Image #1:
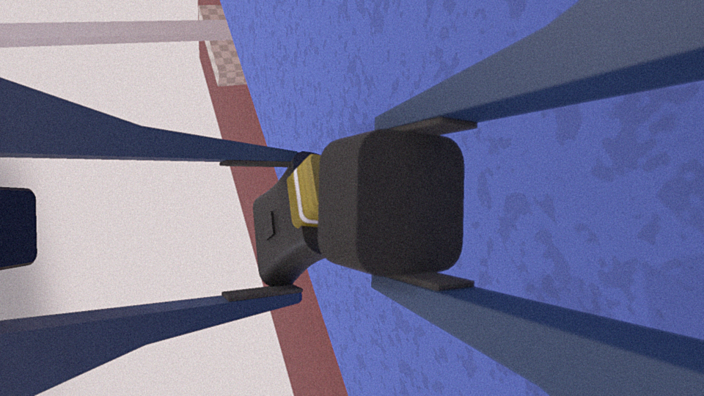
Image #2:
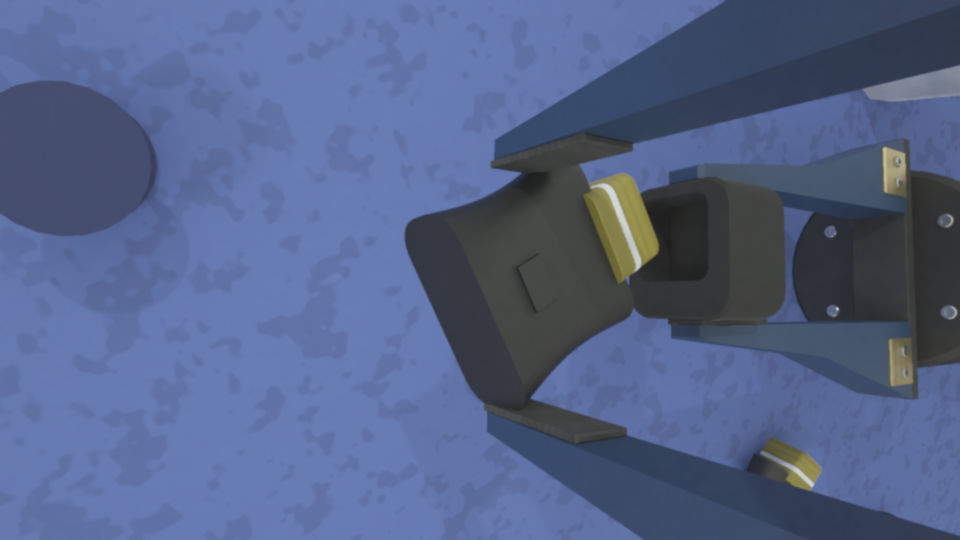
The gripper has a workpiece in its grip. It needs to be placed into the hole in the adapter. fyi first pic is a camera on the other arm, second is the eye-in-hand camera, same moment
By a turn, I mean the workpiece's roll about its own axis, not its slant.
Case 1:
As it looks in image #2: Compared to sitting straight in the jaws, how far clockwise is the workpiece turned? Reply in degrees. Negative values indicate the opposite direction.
-8

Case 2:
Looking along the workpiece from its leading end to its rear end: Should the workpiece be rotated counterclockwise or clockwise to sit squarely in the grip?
counterclockwise

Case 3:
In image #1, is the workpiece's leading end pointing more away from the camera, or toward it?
toward

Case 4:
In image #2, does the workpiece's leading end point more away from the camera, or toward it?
away
